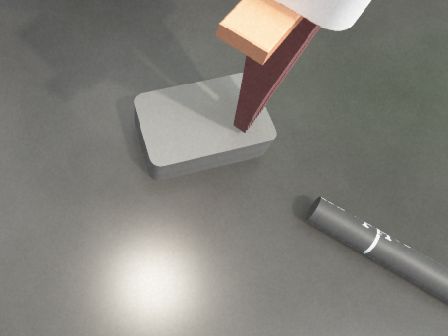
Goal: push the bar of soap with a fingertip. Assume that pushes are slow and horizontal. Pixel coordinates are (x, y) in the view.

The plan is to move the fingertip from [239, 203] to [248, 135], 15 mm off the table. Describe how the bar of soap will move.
It slides, and turns counterclockwise by about 20° (seen from above).
